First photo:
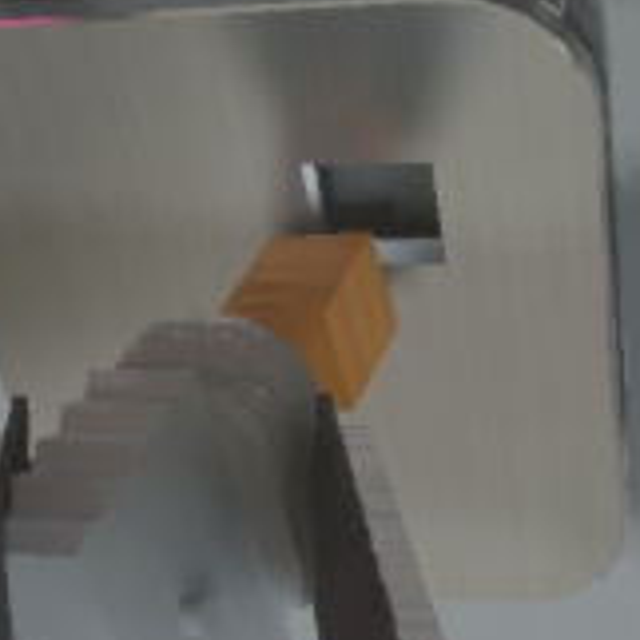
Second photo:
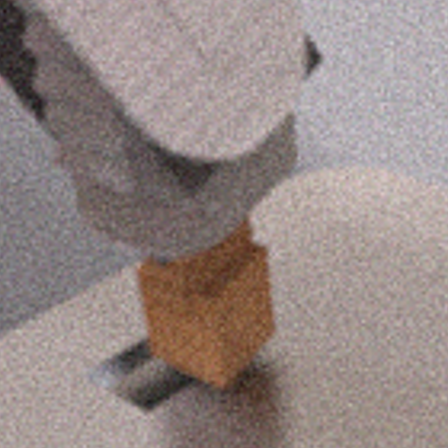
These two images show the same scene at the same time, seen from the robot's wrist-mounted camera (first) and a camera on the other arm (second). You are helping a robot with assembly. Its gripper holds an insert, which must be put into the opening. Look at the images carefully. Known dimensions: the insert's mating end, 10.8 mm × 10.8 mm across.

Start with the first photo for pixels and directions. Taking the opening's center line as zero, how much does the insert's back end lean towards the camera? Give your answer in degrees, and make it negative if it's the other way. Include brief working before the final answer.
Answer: If it were straight, the insert would be seen about 43° from end-on
It's seen about 39° from end-on
Its back end leans 43 - 39 = 4° nearer to the camera, so its tip points further from the camera
So: +4
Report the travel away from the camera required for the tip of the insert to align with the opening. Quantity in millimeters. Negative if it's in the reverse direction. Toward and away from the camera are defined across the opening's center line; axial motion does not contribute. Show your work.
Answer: The first photo: tip at (335, 279), opening at (374, 215)
The second photo: tip at (214, 346), opening at (151, 370)
Let g be the gap along the axis, d the offset away from the first photo's camera, and s the offset to the right in the first photo
s ≈ -2.1 mm
In the first photo it looks 7.0 mm out along the axis: 0.64 g + 0.76 d + 0.01 s = 7.0
In the second photo it looks 7.9 mm across the axis (right is positive): 0.95 d - 0.32 s = 7.9
Solving: g = 1.9 mm, d = 7.6 mm
So: -7.6
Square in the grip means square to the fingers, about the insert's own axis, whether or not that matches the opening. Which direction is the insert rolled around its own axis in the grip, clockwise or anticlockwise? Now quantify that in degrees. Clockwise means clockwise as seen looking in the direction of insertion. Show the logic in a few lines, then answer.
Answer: Across its tip, its midline runs from (288, 281) to (384, 277)
Square in the fingers, that would run from (286, 267) to (386, 291)
So it's rolled about 19° anticlockwise
So: 19 degrees anticlockwise
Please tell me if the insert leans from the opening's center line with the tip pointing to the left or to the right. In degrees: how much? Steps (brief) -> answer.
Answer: Tip at (335, 279)
30 mm back along its center line: (219, 471)
If it were straight, that would be at (274, 511)
The difference has a component of 62.3 px to the left
At about 11.87 px/mm, that's 62.3 / 11.87 = 5.2 mm
Its back end leans asin(5.2 / 30) = 10° that way, so its tip points to the right
So: 10 degrees right
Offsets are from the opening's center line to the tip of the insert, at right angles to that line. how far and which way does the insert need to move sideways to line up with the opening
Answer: 2.1 mm right
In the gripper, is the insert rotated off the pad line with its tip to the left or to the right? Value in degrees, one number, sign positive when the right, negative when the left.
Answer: +24
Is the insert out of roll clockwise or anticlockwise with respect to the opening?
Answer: Anticlockwise
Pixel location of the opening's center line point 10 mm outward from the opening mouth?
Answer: (357, 284)
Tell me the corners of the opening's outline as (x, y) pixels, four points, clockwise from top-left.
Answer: (301, 165), (431, 161), (446, 263), (322, 264)
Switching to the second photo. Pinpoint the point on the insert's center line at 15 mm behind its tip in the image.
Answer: (201, 252)
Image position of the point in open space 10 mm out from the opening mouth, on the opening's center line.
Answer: (140, 299)
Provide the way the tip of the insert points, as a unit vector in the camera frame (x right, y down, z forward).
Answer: [0.02, 0.69, 0.73]
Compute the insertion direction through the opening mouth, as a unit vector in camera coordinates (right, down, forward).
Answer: [0.03, 0.81, 0.58]
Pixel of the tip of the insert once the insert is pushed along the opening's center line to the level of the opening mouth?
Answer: (216, 358)
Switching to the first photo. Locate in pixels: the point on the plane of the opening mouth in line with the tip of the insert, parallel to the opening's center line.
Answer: (338, 267)
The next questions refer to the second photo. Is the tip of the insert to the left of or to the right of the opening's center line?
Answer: Right
